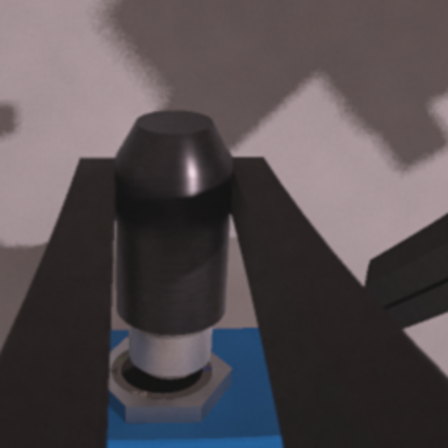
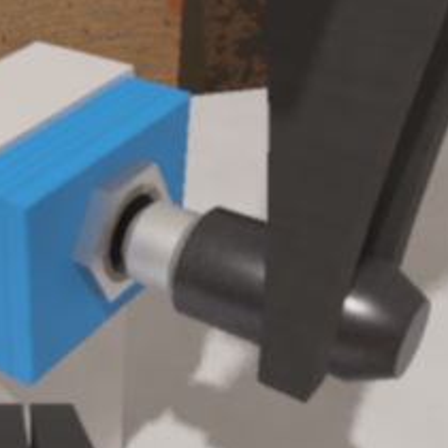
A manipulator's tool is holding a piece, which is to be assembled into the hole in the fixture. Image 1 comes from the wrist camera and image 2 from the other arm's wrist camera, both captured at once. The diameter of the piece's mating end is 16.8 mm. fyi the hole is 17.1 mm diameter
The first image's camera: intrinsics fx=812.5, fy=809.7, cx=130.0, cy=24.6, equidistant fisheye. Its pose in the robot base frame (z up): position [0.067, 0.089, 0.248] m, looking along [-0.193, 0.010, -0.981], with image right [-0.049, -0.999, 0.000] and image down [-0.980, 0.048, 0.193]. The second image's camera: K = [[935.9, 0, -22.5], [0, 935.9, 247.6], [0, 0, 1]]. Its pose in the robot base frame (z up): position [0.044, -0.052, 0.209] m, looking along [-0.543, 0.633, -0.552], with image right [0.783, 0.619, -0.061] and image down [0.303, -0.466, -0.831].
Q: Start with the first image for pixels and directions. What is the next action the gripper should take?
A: Shift the piece 1.6 mm left and 0.8 mm farther from the camera. Then slide it straight in.

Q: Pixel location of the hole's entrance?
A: (161, 369)

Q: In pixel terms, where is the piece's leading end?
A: (169, 362)

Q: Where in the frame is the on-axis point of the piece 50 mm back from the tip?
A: (174, 138)

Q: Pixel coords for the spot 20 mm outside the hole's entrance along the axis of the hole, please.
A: (163, 289)

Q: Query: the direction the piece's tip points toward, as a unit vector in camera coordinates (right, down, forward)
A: [0.00, 0.98, 0.19]

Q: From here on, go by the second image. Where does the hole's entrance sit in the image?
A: (132, 233)

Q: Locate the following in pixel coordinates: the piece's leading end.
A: (139, 237)

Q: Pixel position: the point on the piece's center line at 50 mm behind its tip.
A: (392, 332)

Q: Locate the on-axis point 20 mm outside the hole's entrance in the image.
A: (222, 267)

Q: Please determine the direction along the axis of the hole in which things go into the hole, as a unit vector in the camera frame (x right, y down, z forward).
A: [-0.75, -0.33, 0.57]

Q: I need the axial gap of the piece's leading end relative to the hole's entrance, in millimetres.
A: 2.5 mm

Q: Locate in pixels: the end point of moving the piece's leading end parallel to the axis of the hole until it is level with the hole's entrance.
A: (128, 233)

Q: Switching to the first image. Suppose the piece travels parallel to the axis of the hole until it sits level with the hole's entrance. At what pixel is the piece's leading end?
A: (169, 372)

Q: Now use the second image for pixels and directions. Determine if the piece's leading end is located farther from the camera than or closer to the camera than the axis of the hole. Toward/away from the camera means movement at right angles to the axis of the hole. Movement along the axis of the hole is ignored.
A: closer

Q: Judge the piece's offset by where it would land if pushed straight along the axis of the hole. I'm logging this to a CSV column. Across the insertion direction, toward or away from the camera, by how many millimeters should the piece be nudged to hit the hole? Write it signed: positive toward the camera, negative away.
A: -1.8
